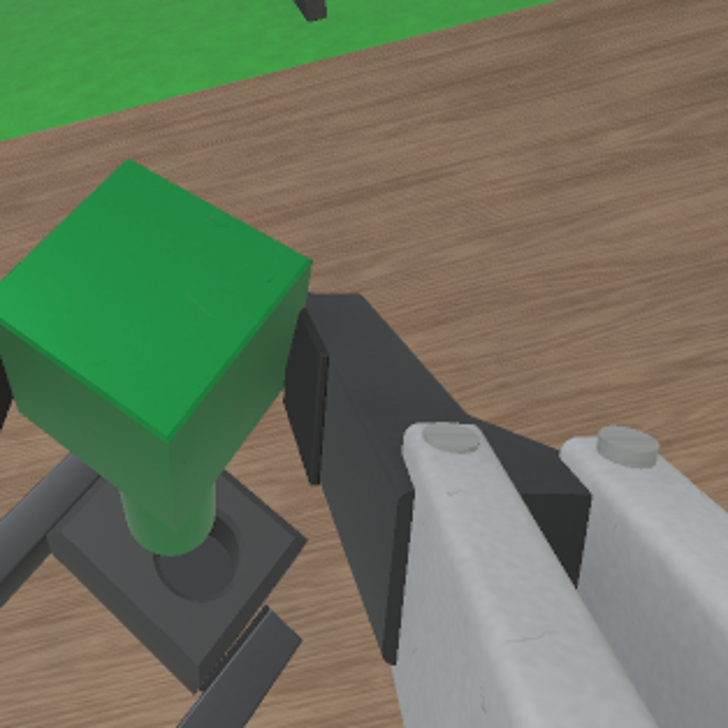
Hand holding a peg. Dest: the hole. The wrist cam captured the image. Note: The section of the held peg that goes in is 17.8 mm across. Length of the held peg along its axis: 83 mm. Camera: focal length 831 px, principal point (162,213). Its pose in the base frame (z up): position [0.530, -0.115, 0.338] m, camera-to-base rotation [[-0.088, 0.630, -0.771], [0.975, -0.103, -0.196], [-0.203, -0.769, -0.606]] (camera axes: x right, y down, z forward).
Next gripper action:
Swing the peg's rear end 4 degrees right and 3 degrees down in the image, pivoting on its tip. Shift the peg 6.9 mm right and 2.5 mm down in the image. Then guide it straight in.
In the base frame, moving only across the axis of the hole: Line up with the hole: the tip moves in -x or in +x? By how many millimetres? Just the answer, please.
1.7 mm +x
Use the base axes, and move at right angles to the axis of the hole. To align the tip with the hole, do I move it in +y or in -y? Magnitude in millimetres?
6.8 mm +y
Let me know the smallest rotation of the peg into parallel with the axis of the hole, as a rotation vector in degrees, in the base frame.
[-4, 3, 0]
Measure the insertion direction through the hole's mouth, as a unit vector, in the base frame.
[-0.26, -0.24, -0.93]
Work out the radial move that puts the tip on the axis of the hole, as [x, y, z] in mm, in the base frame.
[1.7, 6.8, -2.2]
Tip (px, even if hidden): (170,511)
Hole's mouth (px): (199,551)
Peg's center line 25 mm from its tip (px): (165,463)
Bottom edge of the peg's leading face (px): (170,550)
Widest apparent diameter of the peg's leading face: 74 px
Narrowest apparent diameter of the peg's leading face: 73 px
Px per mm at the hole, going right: 4.6
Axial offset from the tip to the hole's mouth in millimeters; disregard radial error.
Can't tell exactly when looking along the axis: roughly 3 to 24 mm. A look from the side would settle it.
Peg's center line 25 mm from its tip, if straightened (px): (175,470)
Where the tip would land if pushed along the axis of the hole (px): (167,539)
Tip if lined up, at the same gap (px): (205,525)
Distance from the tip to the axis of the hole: 7.4 mm
